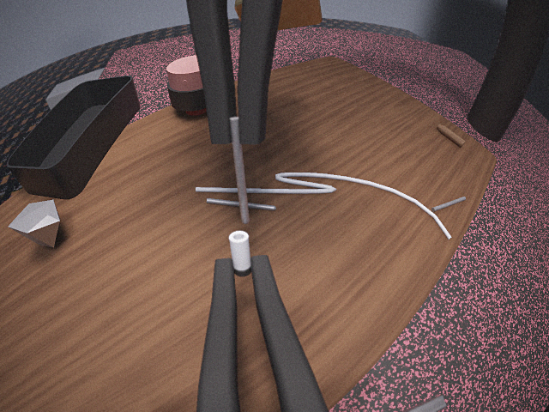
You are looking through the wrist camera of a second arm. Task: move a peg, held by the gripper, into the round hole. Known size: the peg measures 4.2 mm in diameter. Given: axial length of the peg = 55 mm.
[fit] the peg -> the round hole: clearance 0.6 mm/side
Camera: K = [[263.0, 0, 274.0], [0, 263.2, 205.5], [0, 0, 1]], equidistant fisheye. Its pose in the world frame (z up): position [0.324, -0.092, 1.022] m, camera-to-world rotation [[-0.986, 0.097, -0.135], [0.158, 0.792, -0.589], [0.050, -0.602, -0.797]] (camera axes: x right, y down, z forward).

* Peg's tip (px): (245, 223)
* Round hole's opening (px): (238, 236)
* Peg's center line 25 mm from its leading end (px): (240, 180)
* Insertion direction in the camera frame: [0.02, 0.88, 0.47]
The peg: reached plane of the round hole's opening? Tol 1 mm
Yes
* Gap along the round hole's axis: 0.2 mm
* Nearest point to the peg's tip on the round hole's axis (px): (238, 235)
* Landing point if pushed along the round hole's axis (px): (245, 223)
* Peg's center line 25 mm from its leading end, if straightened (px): (242, 178)
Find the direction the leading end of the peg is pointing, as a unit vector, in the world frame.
[-0.03, 0.35, -0.94]
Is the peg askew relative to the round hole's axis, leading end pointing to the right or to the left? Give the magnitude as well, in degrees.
2° right
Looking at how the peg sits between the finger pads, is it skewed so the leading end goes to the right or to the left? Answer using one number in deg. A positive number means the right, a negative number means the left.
0
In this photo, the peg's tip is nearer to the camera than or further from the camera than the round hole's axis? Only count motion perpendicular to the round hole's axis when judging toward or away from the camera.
Further
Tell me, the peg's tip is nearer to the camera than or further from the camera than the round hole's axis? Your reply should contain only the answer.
Further
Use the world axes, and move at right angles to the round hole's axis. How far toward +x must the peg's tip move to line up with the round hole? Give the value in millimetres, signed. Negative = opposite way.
4.4
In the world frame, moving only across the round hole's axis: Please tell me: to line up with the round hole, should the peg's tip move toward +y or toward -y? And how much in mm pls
9.5 mm +y
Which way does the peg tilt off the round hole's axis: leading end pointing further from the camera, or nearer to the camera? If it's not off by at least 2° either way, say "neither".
Further
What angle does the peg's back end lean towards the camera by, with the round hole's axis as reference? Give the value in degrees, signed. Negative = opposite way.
4
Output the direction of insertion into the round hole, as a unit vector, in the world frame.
[0.00, 0.42, -0.91]
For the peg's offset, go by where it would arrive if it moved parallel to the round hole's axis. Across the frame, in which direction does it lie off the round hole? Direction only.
right
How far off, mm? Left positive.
-4.3 mm
